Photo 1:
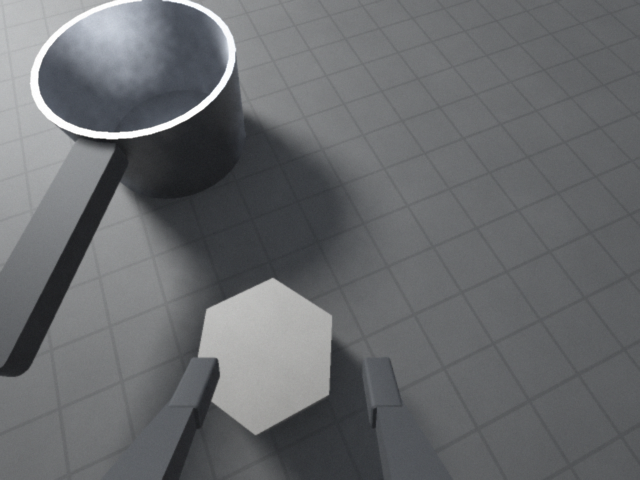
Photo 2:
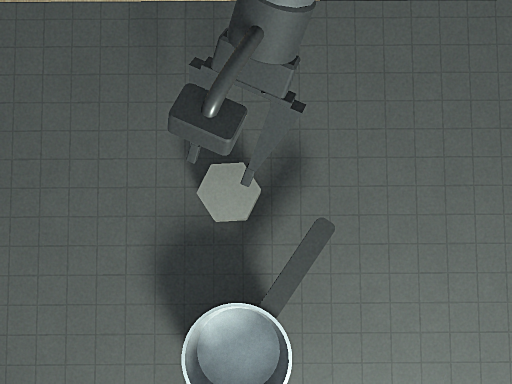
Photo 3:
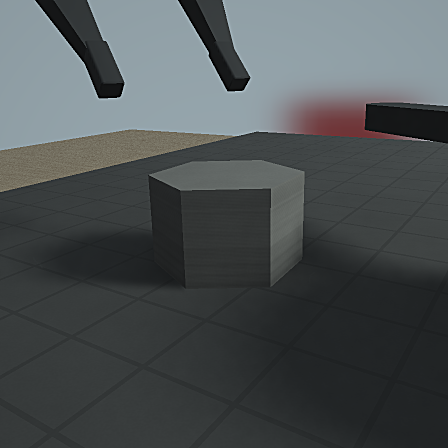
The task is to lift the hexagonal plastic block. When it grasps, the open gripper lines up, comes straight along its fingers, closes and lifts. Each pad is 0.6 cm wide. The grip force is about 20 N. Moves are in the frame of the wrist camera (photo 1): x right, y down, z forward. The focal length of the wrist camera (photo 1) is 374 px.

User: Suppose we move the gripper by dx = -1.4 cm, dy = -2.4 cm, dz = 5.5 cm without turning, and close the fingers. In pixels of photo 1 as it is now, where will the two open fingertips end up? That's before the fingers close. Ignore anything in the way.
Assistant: [220, 282] and [321, 282]

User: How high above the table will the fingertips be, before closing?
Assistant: 3.9 cm

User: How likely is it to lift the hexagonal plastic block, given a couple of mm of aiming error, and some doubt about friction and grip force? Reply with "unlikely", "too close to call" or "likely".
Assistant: unlikely

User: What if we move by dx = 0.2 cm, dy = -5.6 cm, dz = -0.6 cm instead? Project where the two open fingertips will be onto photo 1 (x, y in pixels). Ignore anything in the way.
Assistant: [221, 210] and [371, 210]

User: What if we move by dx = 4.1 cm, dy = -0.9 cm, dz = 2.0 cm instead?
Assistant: [332, 328] and [456, 328]

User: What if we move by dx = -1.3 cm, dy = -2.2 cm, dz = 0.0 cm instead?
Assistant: [183, 306] and [326, 306]

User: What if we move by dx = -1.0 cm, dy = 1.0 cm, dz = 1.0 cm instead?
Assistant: [201, 383] and [334, 383]

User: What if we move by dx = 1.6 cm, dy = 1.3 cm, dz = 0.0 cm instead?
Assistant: [265, 405] and [408, 404]

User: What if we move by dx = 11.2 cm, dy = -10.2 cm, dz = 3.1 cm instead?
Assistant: [494, 111] and [609, 111]

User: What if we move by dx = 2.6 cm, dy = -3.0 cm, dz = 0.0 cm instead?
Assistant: [292, 282] and [435, 282]

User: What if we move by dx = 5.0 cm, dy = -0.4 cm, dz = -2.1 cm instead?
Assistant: [366, 379] and [535, 379]
